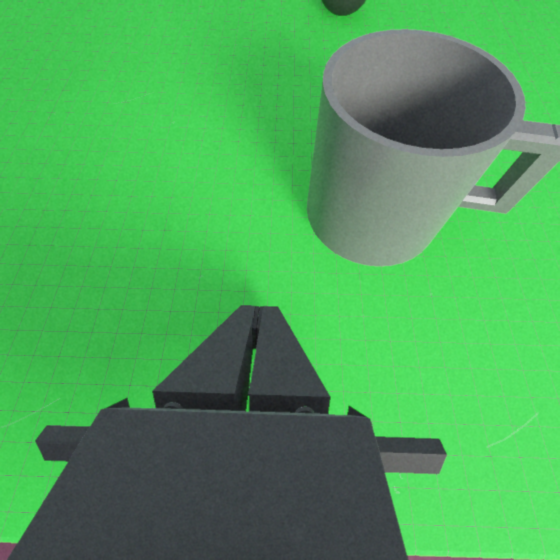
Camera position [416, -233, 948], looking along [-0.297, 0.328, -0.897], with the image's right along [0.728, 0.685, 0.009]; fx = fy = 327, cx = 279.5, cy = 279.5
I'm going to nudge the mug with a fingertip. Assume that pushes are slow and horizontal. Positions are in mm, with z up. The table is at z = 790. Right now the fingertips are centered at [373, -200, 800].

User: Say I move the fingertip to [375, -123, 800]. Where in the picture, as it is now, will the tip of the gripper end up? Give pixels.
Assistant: [361, 222]

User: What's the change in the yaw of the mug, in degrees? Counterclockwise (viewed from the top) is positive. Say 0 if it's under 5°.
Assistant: 0
